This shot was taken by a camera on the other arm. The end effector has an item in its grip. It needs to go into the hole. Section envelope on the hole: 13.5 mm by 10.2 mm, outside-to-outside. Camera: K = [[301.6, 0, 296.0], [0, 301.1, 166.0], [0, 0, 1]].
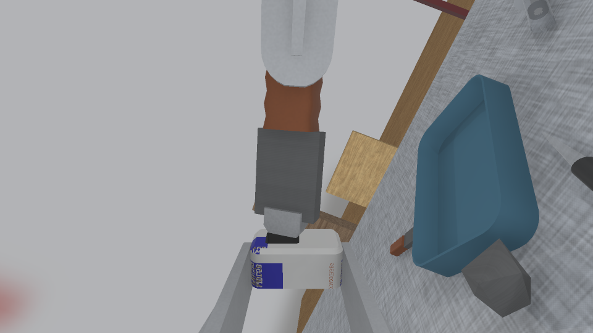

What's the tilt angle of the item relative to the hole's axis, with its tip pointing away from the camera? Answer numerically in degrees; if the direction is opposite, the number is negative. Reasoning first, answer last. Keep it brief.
Tip at [285, 231]
30 mm back along its center line: [290, 143]
If it were straight, that would be at [285, 144]
The difference has a component of 1.2 px further from the camera
At about 0.52 px/mm, that's 1.2 / 0.52 = 2.3 mm
Its back end leans asin(2.3 / 30) = 4° that way, so its tip points nearer to the camera
Answer: -4

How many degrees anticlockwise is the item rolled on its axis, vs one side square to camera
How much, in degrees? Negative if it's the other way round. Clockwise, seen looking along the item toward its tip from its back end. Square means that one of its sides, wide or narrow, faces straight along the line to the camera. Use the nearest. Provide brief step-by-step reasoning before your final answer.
Across its tip, its midline runs from [272, 228] to [300, 234]
Square to the camera, that would run from [270, 230] to [301, 232]
So it's rolled about 21° clockwise
Answer: -21

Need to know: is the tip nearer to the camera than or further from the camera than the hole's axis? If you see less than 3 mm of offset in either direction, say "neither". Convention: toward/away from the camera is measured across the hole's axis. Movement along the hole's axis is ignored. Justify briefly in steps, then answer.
Tip at [285, 231], hole at [282, 237]
Gap along the axis ≈ 13.7 mm
Pushed straight in, it lands at [286, 267]
Its miss has a component of 29.6 px nearer to the camera
Scale that way ≈ 1.32 px/mm
Offset = 29.6 / 1.32 = 22.4 mm
Answer: Nearer

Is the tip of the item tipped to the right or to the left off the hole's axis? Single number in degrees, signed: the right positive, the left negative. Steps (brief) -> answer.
Tip at [285, 231]
30 mm back along its center line: [290, 143]
If it were straight, that would be at [285, 144]
The difference has a component of 5.9 px to the right
At about 3.13 px/mm, that's 5.9 / 3.13 = 1.9 mm
Its back end leans asin(1.9 / 30) = 4° that way, so its tip points to the left
Answer: -4

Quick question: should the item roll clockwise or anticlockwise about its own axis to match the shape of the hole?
Anticlockwise

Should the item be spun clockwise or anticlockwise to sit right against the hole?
anticlockwise

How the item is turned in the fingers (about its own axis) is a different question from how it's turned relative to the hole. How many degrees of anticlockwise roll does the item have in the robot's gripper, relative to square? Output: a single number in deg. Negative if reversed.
-20
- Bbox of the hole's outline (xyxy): [265, 231, 298, 243]
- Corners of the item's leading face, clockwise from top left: [267, 232], [276, 225], [304, 230], [296, 238]
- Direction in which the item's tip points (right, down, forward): [-0.06, 0.99, 0.16]
